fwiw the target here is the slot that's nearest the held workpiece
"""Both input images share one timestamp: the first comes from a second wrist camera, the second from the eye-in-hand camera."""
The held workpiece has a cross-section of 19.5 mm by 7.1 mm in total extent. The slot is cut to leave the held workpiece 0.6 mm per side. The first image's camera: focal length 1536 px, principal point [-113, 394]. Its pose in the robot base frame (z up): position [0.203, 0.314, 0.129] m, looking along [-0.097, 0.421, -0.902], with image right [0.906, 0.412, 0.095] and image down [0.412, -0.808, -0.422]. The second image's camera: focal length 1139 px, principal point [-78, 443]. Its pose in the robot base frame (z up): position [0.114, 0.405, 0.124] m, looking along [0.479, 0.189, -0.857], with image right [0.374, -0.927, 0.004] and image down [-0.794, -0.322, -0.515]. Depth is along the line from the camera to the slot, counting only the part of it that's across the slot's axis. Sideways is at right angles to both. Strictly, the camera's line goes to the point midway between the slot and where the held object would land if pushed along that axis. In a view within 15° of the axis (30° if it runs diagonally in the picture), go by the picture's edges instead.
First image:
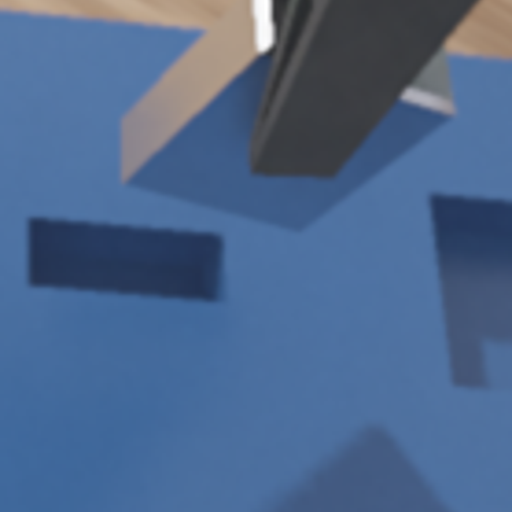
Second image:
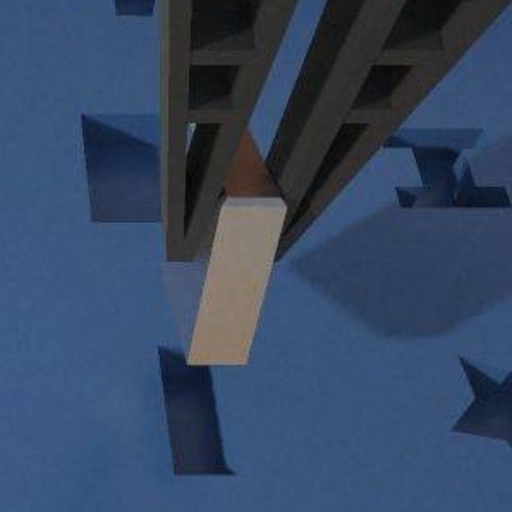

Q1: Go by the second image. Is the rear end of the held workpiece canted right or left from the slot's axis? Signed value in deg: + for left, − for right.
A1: 6
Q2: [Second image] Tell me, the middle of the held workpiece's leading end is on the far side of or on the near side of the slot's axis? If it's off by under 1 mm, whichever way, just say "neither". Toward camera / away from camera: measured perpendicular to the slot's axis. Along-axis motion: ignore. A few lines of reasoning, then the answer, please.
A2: The second image: lower end at [200, 321], slot at [196, 408]
The first image: lower end at [207, 180], slot at [126, 259]
Let g be the gap along the axis, d the offset away from the second image's camera, and s the offset to the right in the second image
s ≈ -3.3 mm
In the second image it looks 10.5 mm out along the axis: 0.58 g + 0.82 d + 0.02 s = 10.5
In the first image it looks 3.7 mm across the axis (right is positive): 1.0 d - 0.01 s = 3.7
Solving: g = 13.0 mm, d = 3.7 mm
Answer: Far side
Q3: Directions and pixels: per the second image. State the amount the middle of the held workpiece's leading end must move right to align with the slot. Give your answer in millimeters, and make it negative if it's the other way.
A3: 3.3
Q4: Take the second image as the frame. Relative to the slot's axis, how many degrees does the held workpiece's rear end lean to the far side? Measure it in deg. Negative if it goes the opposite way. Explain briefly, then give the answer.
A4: If it were straight, the held workpiece would be seen about 39° from end-on
It's seen about 55° from end-on
Its rear end leans 55 - 39 = 16° to the far side, so its lower end points to the near side
Answer: 16
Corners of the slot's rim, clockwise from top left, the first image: [27, 216], [223, 233], [227, 303], [26, 285]
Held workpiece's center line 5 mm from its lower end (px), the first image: [237, 154]
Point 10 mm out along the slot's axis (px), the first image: [150, 207]
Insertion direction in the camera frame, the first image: [-0.10, 0.42, 0.90]
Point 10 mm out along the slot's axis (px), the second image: [212, 366]
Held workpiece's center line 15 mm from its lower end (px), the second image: [223, 217]
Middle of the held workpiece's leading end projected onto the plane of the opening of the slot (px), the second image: [180, 379]
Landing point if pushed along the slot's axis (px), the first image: [171, 249]
